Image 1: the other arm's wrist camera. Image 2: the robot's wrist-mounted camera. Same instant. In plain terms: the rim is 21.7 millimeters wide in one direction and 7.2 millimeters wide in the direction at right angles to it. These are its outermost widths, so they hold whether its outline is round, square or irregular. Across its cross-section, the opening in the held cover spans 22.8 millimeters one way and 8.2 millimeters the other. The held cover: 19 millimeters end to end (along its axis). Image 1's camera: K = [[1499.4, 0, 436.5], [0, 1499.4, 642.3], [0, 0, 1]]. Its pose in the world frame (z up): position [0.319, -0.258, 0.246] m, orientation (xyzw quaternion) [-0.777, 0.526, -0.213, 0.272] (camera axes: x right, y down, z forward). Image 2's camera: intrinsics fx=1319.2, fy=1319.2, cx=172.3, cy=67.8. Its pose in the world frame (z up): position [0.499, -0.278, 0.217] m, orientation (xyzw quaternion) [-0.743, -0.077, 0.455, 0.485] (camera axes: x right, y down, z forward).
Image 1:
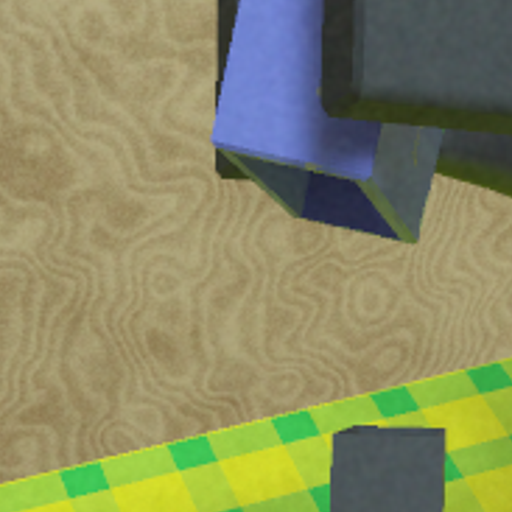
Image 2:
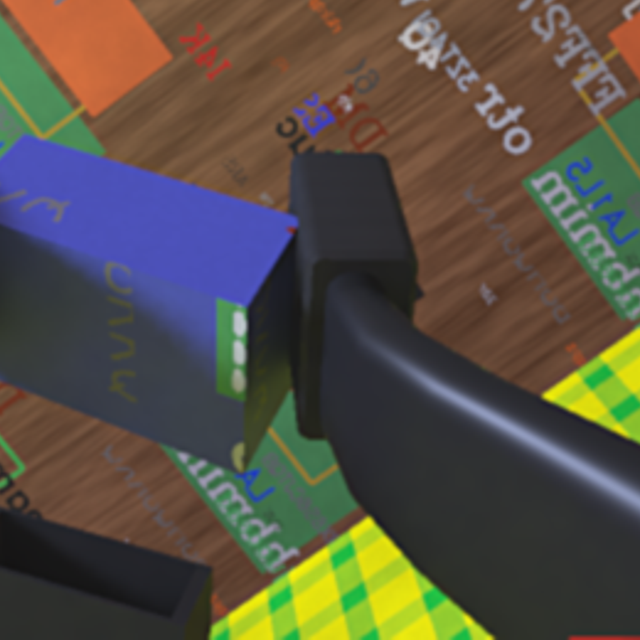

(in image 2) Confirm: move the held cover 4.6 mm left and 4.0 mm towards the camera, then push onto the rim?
Not yet. Swing the held cover's rear end 2° right and 12° away from the camera, pivoting on its leading end. Turn it 6° counterclockwise, as seen from its rear end. Then make that move, and slide it straight on.
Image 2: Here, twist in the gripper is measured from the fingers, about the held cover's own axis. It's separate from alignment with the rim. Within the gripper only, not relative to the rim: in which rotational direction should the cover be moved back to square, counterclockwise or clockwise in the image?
Counterclockwise
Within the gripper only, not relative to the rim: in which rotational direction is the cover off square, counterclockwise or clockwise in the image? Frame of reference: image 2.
Clockwise
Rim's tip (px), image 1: (394, 430)
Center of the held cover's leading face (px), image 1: (325, 201)
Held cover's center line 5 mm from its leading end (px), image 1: (340, 130)
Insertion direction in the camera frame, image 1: [-0.03, 0.99, 0.17]
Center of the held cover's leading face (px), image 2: (133, 380)
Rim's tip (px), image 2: (81, 561)
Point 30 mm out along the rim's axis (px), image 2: (76, 263)
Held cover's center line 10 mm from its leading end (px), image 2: (129, 295)
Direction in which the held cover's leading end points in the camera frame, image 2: [0.02, 0.82, 0.57]
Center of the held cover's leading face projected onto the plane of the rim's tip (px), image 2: (133, 527)
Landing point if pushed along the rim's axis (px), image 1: (321, 427)
